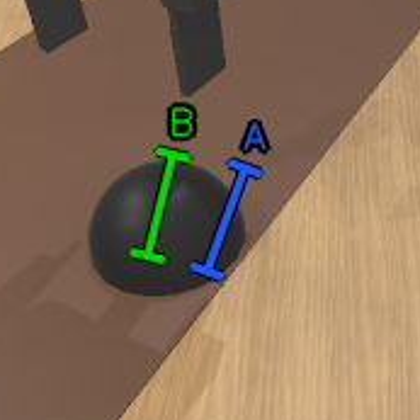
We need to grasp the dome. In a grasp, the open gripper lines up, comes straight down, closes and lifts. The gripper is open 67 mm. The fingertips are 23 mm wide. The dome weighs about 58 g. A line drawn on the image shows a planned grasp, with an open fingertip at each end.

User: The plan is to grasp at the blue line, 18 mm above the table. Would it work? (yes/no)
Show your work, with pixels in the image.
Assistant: Open fingertips: (206, 271) and (245, 168)
Way in: clear.
The fingers overlap it by 13 mm from their tips.
They meet a corner or a slope.
That's too steep for friction to hold.
Answer: no
